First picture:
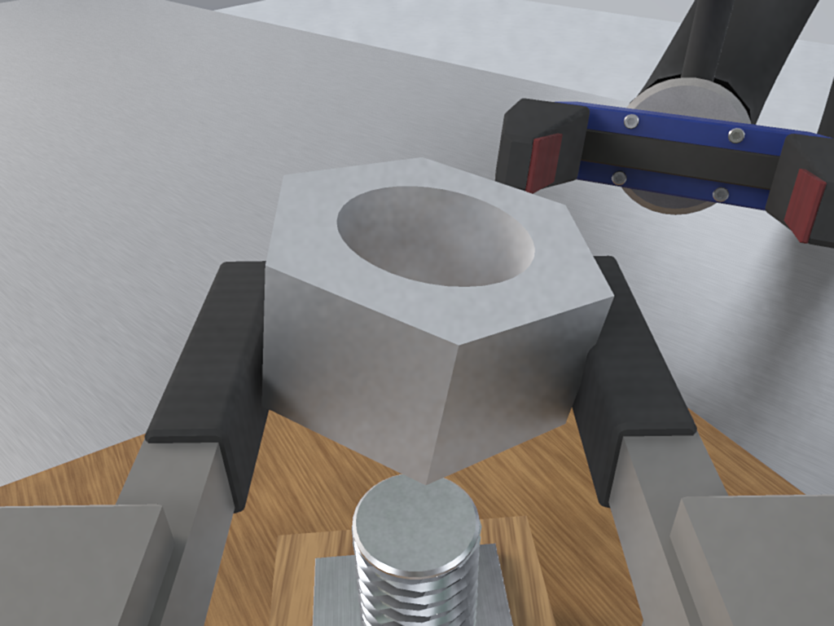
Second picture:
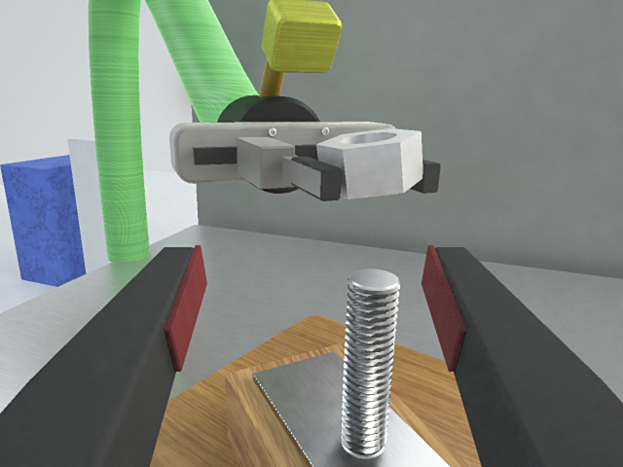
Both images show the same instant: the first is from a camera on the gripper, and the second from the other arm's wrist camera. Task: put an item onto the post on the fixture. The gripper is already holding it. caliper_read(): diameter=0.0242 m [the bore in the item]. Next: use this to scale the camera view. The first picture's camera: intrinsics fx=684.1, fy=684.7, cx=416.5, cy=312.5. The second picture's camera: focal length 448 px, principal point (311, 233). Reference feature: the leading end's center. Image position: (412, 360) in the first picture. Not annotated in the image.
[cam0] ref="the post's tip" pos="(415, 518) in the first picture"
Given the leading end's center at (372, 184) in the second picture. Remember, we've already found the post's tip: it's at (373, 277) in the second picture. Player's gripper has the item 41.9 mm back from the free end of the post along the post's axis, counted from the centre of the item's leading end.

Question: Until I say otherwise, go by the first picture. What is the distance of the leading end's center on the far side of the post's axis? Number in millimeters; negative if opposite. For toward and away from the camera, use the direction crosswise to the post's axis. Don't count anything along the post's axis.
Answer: -6.4
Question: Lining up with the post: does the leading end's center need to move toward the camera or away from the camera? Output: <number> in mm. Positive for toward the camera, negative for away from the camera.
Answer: -6.4
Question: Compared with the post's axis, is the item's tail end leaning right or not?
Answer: yes
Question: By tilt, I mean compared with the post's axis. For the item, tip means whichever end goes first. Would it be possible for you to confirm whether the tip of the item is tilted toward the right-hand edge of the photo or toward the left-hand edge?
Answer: It is tilted toward the left-hand edge.
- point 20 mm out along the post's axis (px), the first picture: (414, 439)
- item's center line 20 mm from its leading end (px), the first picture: (436, 233)
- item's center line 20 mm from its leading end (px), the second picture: (368, 138)
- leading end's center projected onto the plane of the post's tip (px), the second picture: (366, 272)
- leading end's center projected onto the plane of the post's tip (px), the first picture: (416, 549)
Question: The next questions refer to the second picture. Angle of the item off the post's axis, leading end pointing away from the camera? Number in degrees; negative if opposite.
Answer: 4
